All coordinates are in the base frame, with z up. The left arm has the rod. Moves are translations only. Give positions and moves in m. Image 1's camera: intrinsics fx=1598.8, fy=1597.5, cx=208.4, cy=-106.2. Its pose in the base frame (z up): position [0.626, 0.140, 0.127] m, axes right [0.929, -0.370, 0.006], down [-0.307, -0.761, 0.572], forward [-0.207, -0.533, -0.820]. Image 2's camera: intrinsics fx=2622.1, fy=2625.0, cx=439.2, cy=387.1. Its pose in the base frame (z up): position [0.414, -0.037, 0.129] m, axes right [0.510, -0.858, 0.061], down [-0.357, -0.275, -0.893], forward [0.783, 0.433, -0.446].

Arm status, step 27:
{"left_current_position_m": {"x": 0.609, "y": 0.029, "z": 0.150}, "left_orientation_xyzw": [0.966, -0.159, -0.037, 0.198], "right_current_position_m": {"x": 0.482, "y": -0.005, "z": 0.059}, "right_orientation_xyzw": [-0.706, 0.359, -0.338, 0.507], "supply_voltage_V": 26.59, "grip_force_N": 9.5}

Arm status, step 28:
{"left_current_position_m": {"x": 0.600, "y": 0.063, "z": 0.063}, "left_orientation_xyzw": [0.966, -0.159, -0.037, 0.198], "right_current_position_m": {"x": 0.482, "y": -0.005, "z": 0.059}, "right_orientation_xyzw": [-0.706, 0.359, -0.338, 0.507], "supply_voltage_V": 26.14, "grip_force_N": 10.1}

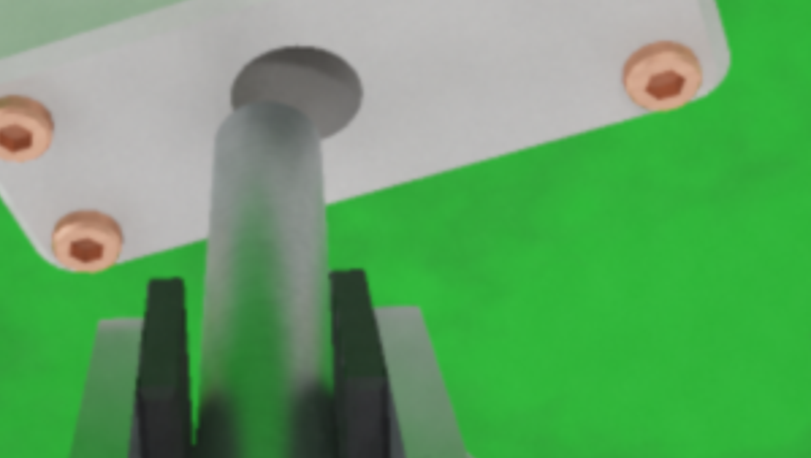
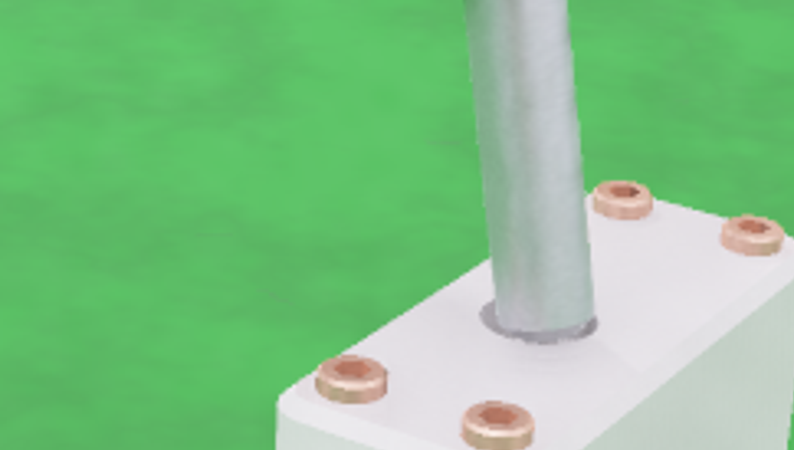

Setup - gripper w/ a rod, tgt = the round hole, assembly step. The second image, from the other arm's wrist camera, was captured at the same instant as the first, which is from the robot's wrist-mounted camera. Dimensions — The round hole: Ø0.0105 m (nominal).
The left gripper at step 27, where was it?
{"x": 0.609, "y": 0.029, "z": 0.150}
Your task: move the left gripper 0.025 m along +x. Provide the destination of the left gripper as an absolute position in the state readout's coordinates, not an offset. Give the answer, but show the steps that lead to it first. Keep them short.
Now at {"x": 0.600, "y": 0.063, "z": 0.063}
Move by {"x": 0.025, "y": 0.000, "z": 0.000}
x: 0.600 + 0.025 = 0.625
y: 0.063 + 0.000 = 0.063
z: 0.063 + 0.000 = 0.063
Answer: {"x": 0.625, "y": 0.063, "z": 0.063}
